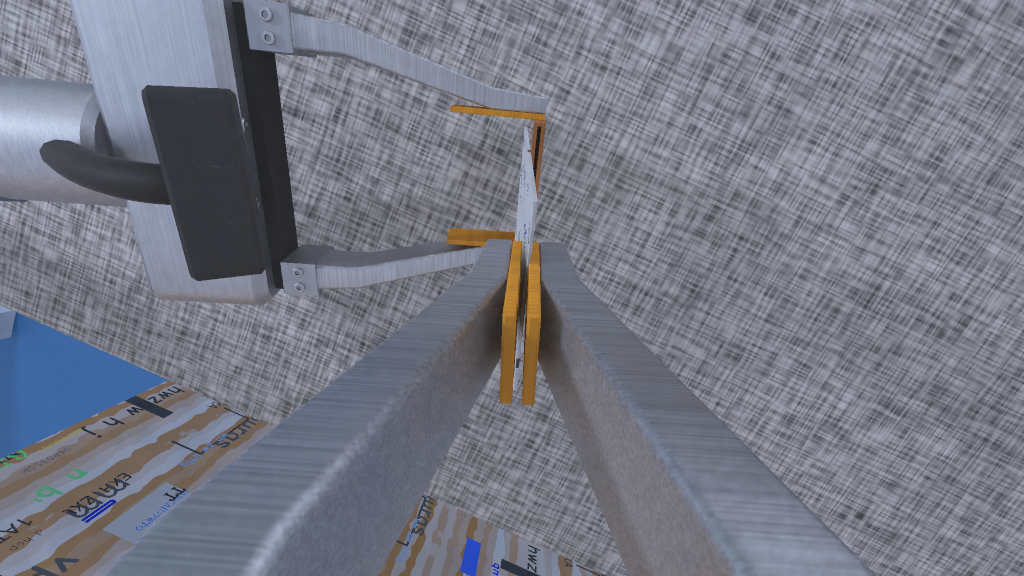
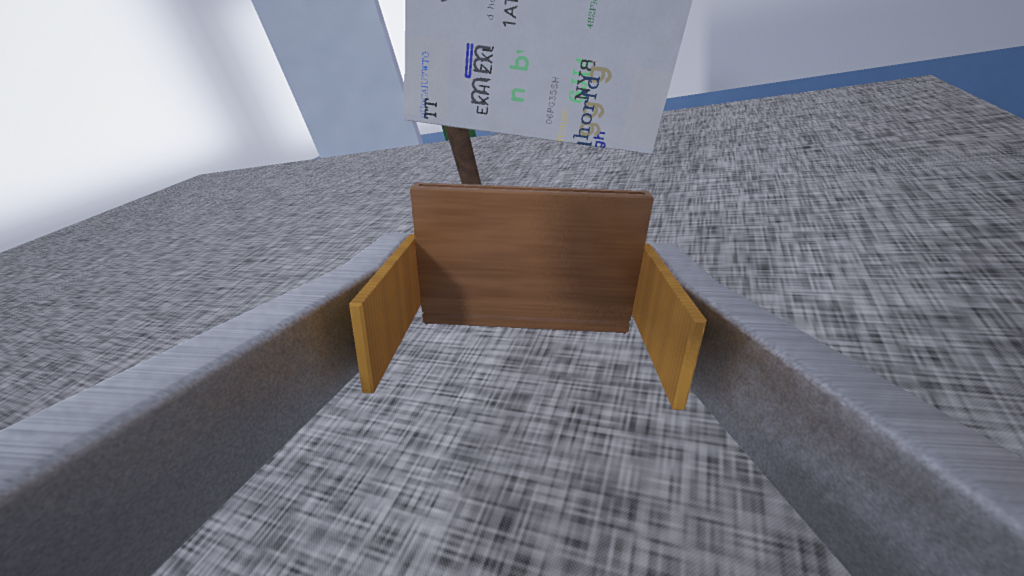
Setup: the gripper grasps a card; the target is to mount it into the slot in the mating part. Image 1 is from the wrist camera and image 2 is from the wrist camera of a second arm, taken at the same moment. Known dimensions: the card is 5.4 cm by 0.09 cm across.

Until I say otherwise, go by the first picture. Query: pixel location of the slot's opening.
(532, 192)
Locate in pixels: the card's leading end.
(519, 195)
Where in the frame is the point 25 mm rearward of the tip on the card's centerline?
(520, 216)
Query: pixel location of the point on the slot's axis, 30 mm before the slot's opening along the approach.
(532, 208)
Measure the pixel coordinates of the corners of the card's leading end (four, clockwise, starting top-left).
(524, 130), (526, 130), (515, 251), (513, 251)
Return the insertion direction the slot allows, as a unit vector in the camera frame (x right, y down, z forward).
[0.05, -0.41, 0.91]
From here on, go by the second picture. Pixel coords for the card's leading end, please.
(528, 137)
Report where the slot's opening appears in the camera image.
(530, 189)
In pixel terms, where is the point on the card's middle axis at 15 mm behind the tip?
(539, 59)
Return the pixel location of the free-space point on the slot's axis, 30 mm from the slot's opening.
(537, 47)
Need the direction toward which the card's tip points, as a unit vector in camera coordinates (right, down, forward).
[-0.13, 0.88, 0.45]
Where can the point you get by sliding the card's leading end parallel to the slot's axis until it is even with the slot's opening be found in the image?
(526, 195)
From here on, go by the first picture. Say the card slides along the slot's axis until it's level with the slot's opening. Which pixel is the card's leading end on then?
(520, 188)
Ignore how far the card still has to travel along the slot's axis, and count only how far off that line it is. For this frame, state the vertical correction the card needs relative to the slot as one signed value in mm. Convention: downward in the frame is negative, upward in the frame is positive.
-2 mm
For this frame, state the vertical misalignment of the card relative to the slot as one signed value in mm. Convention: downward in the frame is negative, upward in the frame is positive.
+2 mm
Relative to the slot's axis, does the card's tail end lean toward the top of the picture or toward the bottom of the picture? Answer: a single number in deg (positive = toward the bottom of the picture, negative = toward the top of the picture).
6
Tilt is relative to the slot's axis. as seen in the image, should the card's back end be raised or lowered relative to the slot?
it should be raised.
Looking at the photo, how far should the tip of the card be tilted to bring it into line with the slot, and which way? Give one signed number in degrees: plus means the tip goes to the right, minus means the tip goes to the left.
2°
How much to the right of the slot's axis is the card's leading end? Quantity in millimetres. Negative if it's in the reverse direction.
-5
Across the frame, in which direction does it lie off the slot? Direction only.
left
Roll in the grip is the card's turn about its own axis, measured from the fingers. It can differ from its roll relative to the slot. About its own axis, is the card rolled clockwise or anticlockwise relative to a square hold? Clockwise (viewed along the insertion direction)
Clockwise
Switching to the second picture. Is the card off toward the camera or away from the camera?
toward the camera
